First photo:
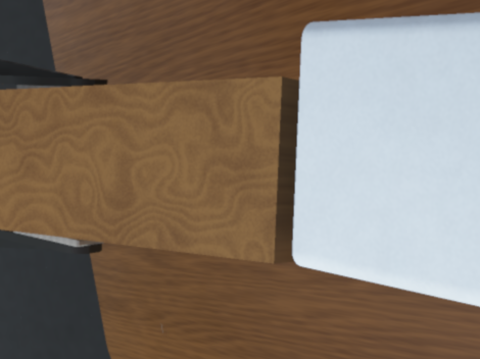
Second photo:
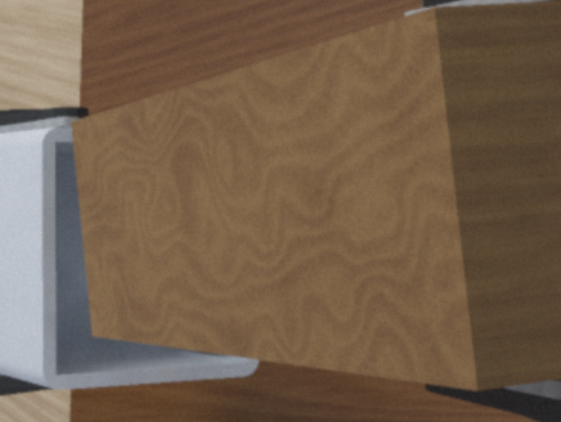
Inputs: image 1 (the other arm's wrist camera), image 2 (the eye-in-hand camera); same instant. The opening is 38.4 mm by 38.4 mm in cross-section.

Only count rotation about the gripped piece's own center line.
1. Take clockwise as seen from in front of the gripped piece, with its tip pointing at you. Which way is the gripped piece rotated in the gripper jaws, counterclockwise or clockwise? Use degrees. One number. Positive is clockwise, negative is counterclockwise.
5
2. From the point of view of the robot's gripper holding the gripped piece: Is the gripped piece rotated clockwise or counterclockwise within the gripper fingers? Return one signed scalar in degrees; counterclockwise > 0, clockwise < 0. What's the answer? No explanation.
5
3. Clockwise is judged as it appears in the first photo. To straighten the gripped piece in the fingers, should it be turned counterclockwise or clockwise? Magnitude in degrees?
Counterclockwise, 5°
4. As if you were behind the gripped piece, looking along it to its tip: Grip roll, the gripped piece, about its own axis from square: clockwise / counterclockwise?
Counterclockwise
